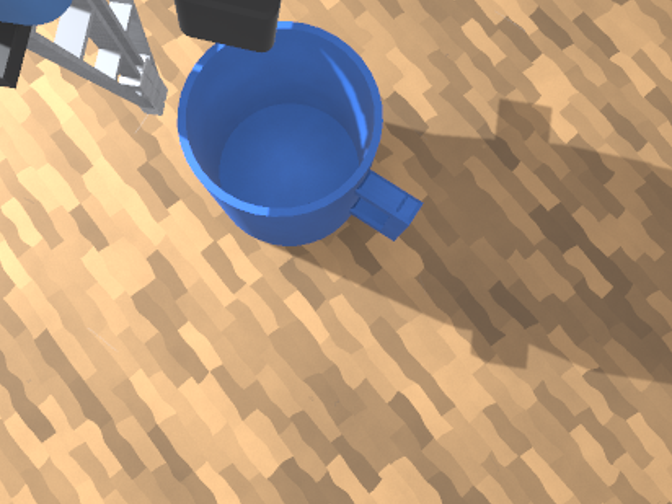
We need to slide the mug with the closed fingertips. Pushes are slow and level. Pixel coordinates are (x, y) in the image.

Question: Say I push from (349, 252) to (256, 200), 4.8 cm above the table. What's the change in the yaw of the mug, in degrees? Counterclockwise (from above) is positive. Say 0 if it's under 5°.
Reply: -34

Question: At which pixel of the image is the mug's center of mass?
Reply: (295, 159)
